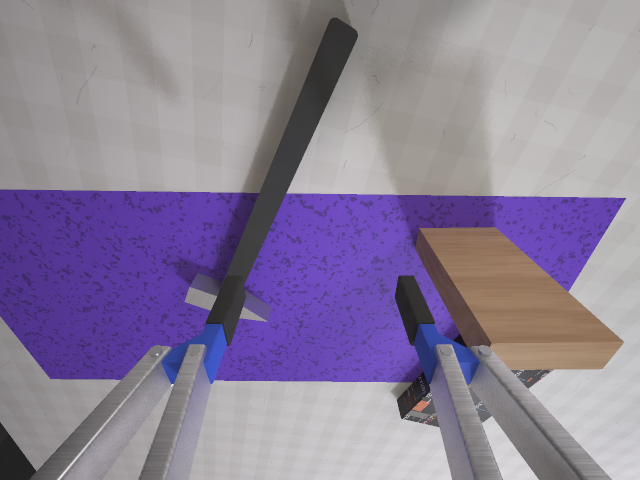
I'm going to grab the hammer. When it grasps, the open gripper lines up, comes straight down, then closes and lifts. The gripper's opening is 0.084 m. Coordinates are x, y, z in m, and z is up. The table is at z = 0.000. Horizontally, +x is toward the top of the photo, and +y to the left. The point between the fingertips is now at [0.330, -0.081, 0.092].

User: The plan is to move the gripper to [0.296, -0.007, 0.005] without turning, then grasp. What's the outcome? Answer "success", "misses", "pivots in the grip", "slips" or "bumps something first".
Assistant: success
